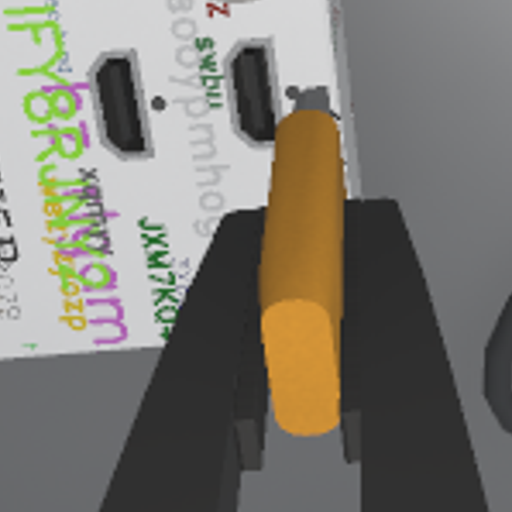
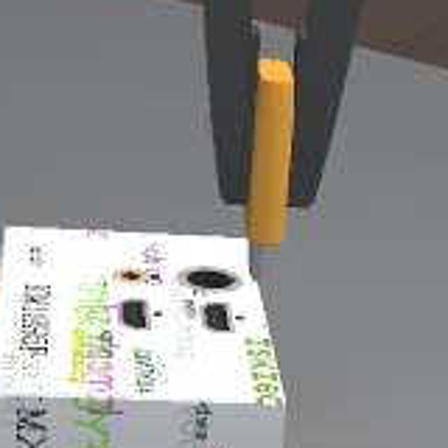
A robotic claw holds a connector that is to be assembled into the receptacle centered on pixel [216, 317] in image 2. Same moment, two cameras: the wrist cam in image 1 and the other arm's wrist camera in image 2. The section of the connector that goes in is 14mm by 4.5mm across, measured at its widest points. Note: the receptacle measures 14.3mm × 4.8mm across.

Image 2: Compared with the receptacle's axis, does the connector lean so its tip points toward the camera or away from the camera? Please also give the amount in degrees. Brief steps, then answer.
If it were straight, the connector would be seen about 69° from end-on
It's seen about 68° from end-on
Its rear end leans 69 - 68 = 1° toward the camera, so its tip points away from the camera
Final answer: Away, 1°

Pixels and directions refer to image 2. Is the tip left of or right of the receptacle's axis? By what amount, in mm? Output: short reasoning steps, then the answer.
Tip at (259, 271), receptacle at (216, 317)
Gap along the axis ≈ 11.0 mm
Pushed straight in, it lands at (255, 319)
Its miss has a component of 39.6 px right
Scale that way ≈ 4.62 px/mm
Offset = 39.6 / 4.62 = 8.6 mm
Final answer: Right, 8.6 mm

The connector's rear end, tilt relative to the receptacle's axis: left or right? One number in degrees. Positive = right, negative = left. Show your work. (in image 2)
Tip at (259, 271)
30 mm back along its center line: (270, 131)
If it were straight, that would be at (270, 130)
The difference has a component of 0.2 px right
At about 4.94 px/mm, that's 0.2 / 4.94 = 0.0 mm
Its rear end leans asin(0.0 / 30) = 0° that way
Final answer: 0

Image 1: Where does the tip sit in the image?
(315, 135)

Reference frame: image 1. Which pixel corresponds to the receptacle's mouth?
(253, 95)

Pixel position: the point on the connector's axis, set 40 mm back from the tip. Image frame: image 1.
(302, 355)

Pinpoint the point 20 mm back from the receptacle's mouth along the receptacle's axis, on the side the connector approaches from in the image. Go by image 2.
(221, 228)

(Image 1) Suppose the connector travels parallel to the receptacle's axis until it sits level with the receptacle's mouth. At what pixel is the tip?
(318, 92)

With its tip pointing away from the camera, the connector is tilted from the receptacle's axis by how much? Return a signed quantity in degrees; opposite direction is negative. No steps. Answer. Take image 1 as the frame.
0

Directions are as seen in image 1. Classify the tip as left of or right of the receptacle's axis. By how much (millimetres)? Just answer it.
Right, 8.5 mm

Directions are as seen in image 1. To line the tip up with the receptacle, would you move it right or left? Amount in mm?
Left, 8.5 mm
